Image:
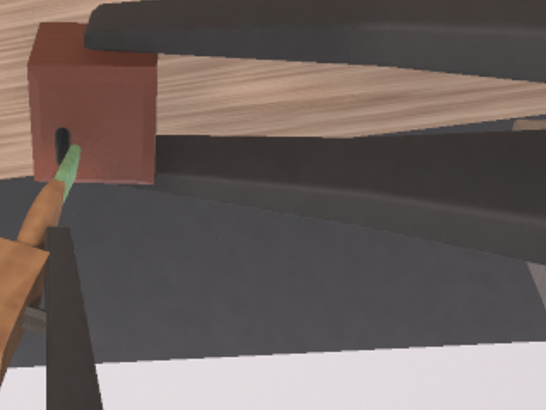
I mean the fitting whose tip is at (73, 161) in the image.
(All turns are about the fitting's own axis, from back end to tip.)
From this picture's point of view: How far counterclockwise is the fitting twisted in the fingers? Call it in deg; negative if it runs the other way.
-8
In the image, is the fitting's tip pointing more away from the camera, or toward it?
away
